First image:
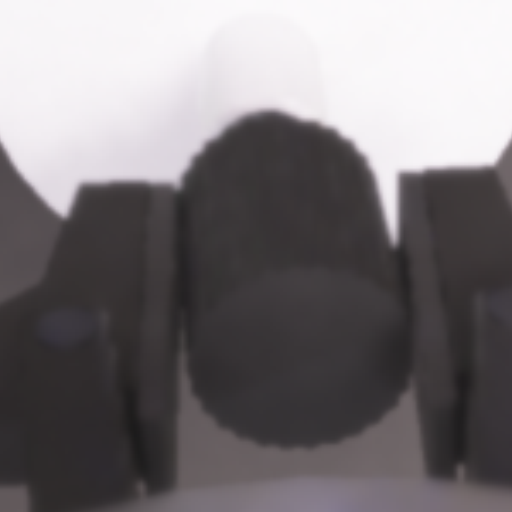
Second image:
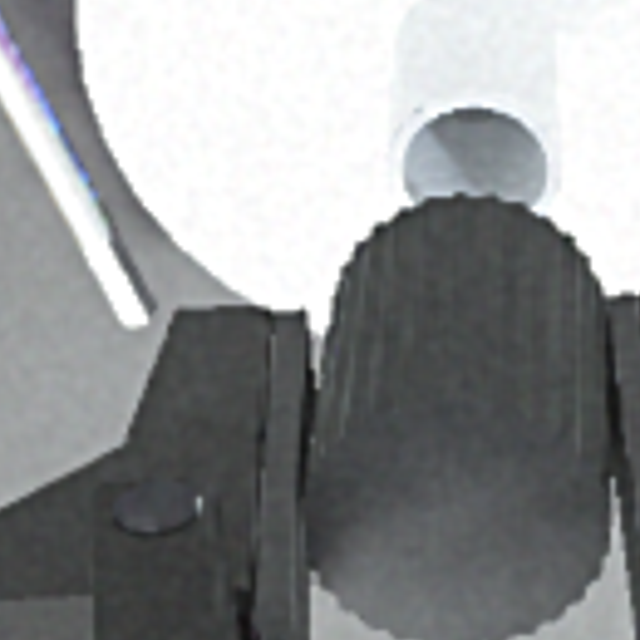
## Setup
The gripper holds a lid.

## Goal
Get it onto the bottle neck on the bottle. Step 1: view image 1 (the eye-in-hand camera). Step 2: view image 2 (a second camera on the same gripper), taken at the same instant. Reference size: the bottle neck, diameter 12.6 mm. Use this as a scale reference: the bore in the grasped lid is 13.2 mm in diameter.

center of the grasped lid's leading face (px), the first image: x=277, y=202
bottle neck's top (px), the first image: x=267, y=154
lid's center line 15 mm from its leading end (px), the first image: x=293, y=301
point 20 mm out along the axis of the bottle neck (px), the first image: x=277, y=275
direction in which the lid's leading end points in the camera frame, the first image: [-0.18, -0.52, 0.84]
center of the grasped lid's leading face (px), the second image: x=469, y=312
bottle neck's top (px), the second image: x=474, y=171
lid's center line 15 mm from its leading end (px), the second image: x=461, y=445
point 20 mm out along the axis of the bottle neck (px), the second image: x=475, y=327
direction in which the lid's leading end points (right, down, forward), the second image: [-0.05, -0.53, 0.85]
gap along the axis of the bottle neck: 13.3 mm
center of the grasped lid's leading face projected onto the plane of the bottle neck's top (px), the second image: x=469, y=210
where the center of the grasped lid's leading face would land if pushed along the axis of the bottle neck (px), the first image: x=270, y=126
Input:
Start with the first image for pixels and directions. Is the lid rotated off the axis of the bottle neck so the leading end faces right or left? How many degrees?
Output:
2.1° left
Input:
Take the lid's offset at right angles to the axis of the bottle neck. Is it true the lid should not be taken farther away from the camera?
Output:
No
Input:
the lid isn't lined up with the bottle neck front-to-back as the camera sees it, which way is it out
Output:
forward, toward the camera
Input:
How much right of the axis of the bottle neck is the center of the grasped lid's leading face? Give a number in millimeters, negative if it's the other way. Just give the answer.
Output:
0.5
